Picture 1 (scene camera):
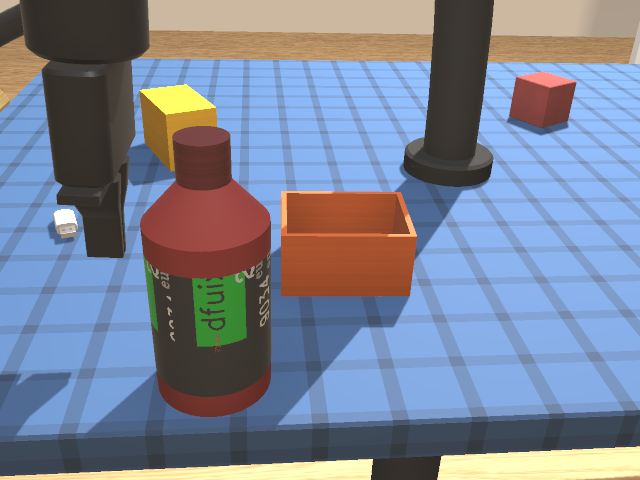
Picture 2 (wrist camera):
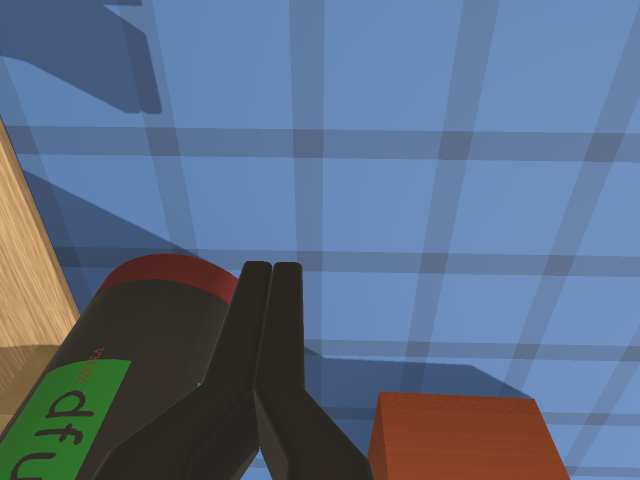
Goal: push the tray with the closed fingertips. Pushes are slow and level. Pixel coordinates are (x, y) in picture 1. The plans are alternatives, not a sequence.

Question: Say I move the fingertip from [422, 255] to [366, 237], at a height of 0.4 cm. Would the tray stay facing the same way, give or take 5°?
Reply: No

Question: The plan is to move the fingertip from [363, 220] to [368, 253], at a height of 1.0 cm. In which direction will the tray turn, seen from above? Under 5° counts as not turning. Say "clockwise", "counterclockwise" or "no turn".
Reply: clockwise

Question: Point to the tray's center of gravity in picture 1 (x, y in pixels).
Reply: [343, 247]
